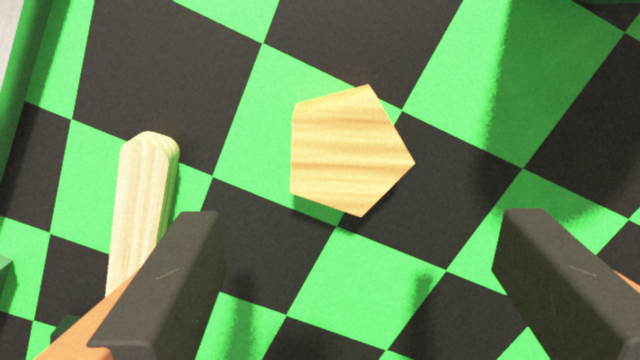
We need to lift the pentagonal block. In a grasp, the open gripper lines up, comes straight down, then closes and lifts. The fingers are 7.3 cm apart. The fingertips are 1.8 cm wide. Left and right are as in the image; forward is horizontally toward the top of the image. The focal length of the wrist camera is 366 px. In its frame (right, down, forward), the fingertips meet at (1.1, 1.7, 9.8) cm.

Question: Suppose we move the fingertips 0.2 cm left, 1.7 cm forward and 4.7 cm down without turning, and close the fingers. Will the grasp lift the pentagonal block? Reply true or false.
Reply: true

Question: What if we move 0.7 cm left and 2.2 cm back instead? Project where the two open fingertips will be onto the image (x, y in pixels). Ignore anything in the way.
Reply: (206, 307) and (456, 305)

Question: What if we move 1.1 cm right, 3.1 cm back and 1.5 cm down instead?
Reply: (276, 294) and (489, 293)

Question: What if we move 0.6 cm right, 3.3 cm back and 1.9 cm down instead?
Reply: (262, 291) and (469, 289)

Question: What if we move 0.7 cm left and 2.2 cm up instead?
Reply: (165, 303) and (509, 300)

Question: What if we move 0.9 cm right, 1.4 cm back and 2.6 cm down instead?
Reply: (272, 236) and (482, 234)

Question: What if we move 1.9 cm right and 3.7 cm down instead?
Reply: (300, 184) and (503, 182)
